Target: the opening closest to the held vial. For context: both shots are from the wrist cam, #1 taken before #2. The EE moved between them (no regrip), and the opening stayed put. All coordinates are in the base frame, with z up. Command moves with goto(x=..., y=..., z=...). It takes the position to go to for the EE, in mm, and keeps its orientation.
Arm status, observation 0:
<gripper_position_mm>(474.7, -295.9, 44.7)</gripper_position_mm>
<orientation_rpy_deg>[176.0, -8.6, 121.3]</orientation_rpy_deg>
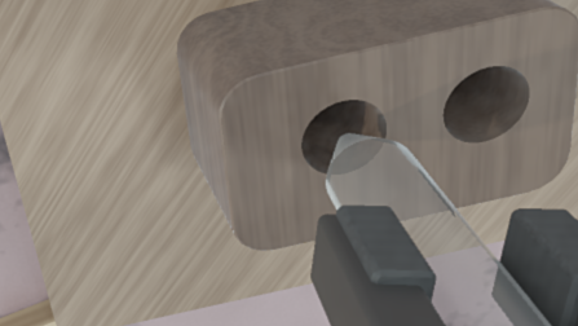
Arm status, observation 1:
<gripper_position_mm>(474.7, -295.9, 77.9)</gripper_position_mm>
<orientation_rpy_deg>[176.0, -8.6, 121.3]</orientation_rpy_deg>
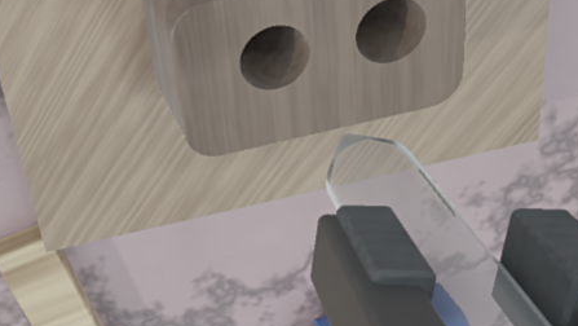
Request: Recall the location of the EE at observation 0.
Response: (474.7, -295.9, 44.7)
